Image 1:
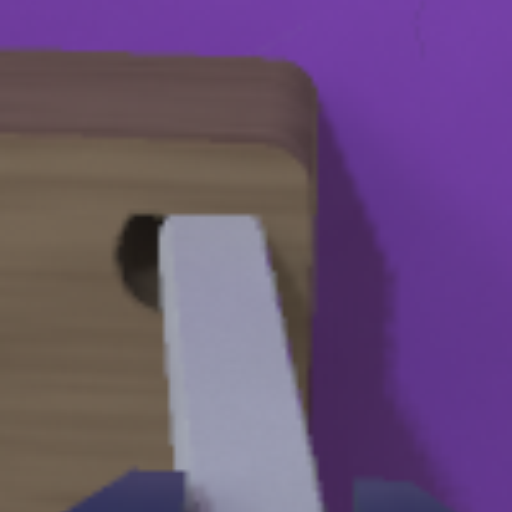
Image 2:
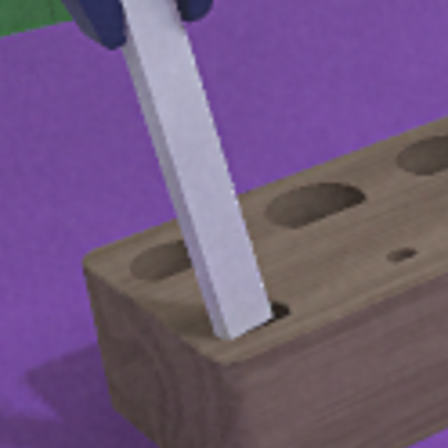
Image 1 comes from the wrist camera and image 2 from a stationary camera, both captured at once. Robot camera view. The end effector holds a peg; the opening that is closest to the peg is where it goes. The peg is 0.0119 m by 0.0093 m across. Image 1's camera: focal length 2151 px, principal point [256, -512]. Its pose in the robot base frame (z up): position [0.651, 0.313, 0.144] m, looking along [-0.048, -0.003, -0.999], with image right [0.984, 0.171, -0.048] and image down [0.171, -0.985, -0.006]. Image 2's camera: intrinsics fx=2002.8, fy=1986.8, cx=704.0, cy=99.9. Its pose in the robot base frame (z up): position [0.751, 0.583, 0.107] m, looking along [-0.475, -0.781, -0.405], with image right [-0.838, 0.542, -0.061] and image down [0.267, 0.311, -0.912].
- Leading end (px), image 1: [211, 246]
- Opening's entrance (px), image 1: [178, 256]
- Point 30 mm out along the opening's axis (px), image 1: [152, 365]
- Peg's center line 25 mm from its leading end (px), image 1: [224, 333]
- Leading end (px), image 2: [243, 322]
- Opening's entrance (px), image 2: [256, 316]
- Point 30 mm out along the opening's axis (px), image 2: [233, 186]
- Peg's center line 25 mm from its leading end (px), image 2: [210, 220]
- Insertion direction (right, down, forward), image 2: [0.06, 0.91, 0.41]
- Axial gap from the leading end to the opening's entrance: 0.9 mm
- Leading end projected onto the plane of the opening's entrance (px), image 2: [244, 326]
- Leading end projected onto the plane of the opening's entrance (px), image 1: [212, 243]
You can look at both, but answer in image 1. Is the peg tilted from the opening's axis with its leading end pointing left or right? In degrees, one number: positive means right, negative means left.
-7
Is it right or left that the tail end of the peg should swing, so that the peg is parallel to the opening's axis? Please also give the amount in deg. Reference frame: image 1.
7° left
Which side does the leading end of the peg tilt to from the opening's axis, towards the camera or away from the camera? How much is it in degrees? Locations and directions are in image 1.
2° away
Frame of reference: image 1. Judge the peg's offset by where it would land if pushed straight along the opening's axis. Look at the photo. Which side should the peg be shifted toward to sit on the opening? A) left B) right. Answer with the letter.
A
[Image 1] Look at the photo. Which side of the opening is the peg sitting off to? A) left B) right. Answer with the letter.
B
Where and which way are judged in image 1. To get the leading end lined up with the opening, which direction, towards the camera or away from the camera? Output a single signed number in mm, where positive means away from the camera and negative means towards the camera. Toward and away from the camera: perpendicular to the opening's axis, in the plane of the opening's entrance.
+2.3
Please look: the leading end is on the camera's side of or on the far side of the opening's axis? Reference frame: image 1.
Camera's side
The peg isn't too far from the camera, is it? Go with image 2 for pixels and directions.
No, it isn't.
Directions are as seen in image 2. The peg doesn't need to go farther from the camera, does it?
Yes, it does.
